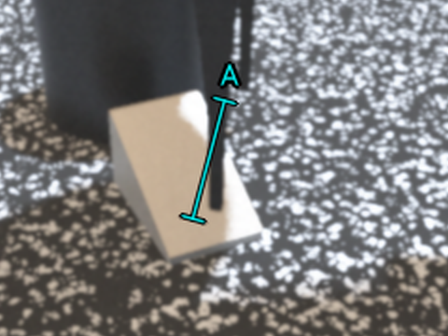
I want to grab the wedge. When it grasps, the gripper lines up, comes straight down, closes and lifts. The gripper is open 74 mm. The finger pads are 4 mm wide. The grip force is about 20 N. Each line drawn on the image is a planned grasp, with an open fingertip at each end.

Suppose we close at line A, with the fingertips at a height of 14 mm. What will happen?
It slips out of the fingers as they lift.
